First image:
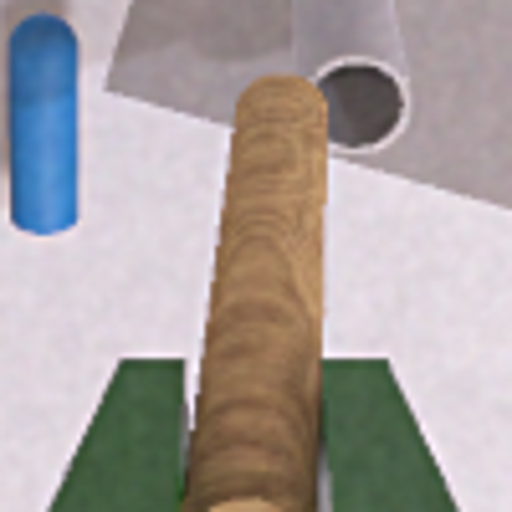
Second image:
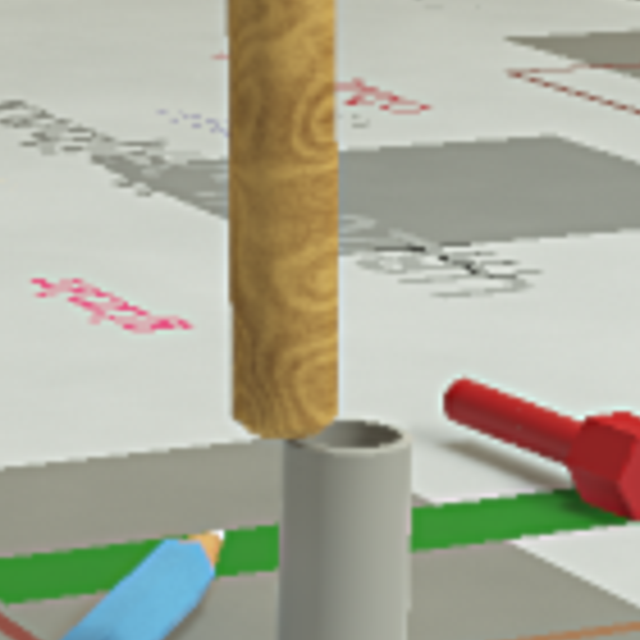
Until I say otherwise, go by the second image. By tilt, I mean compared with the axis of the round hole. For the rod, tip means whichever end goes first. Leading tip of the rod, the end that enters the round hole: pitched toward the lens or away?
Away
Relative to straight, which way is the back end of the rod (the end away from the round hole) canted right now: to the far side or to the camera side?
Camera side
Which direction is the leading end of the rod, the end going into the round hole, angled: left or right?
right
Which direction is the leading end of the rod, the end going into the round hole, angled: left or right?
right
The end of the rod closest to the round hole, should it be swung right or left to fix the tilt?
It should be swung left.
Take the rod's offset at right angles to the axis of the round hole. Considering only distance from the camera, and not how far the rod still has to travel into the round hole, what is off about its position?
It is too close to the camera
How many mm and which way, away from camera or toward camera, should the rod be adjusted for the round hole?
8 mm away from the camera.
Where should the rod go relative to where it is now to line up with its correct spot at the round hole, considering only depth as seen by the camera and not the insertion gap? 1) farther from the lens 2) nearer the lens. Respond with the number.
1
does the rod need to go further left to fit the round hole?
no
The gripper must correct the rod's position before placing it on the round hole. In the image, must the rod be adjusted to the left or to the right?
To the right
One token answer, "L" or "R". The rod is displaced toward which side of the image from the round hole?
L
